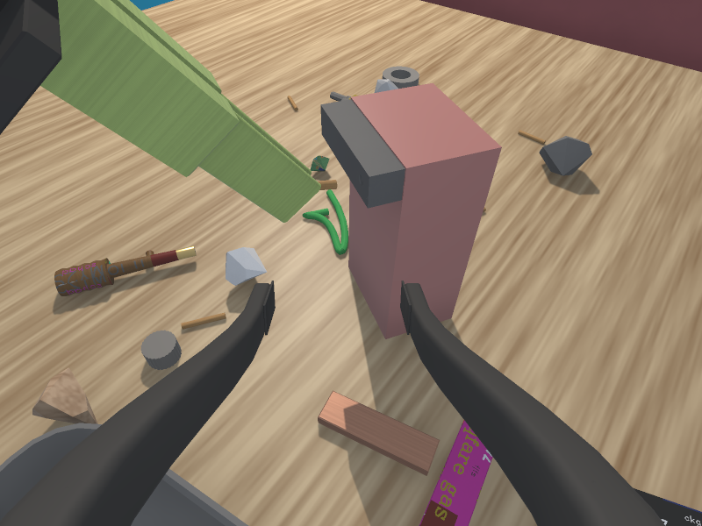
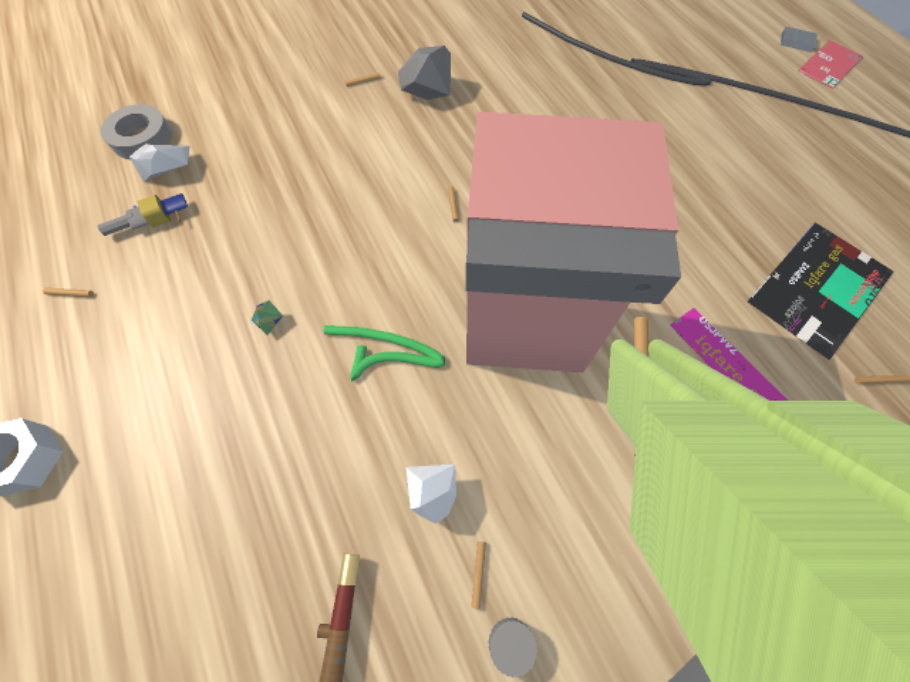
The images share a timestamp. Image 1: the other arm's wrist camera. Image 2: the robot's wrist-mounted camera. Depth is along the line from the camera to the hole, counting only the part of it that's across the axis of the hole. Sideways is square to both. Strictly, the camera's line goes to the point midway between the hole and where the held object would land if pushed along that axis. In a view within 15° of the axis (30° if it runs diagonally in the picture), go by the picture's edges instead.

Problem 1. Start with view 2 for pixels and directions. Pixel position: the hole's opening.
[642, 288]
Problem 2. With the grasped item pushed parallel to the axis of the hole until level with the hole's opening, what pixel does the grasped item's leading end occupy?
[637, 288]
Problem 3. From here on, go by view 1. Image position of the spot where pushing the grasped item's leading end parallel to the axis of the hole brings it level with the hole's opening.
[359, 179]
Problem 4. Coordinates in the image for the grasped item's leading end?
[336, 184]
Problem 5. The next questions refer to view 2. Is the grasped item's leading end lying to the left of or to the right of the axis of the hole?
left
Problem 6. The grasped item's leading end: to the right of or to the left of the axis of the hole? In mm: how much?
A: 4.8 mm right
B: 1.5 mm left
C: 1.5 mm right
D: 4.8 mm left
B
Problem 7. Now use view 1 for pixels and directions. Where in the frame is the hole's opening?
[360, 179]
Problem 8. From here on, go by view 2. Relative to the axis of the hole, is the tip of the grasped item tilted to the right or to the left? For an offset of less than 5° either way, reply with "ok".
ok
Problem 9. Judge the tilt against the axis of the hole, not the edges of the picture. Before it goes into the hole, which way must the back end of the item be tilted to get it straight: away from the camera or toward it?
The back end must be tilted 7° away from the camera.
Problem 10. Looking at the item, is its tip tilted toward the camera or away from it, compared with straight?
away
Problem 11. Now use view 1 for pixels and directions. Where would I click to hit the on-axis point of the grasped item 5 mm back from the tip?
[325, 185]
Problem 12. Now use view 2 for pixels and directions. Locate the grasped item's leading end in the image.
[640, 320]
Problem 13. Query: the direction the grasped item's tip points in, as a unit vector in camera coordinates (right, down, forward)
[0.16, -0.84, 0.51]
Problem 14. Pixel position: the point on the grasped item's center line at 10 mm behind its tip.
[641, 348]
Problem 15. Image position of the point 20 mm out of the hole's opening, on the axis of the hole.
[648, 346]
